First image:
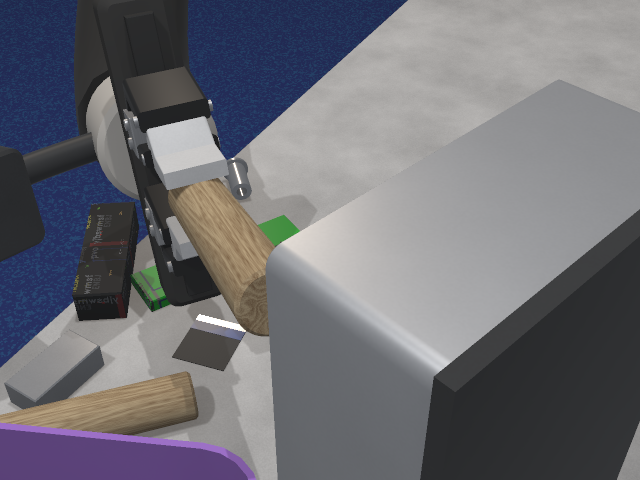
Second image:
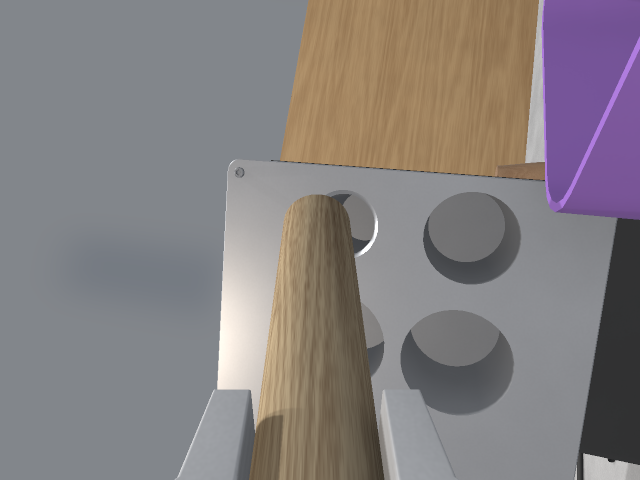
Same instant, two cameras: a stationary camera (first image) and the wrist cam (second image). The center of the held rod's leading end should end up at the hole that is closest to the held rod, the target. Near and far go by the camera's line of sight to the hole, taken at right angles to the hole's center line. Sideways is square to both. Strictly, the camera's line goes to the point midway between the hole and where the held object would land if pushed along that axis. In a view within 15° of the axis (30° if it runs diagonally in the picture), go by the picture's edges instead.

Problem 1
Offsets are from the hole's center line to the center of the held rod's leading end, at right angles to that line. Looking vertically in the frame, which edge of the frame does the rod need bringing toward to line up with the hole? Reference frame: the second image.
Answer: The bottom edge
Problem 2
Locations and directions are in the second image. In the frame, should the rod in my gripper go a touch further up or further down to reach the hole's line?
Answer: down
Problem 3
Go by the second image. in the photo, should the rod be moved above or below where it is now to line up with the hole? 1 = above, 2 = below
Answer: 2
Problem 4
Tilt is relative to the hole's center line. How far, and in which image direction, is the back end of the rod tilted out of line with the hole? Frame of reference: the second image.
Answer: 14° to the right
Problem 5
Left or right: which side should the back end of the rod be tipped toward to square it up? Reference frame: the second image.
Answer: Left
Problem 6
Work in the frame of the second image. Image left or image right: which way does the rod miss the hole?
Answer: Image left
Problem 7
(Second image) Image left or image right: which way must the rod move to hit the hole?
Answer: Image right
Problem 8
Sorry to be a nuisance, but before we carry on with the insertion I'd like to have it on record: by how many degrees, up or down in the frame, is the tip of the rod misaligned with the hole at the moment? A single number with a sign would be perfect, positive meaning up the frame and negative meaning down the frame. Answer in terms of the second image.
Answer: +23°
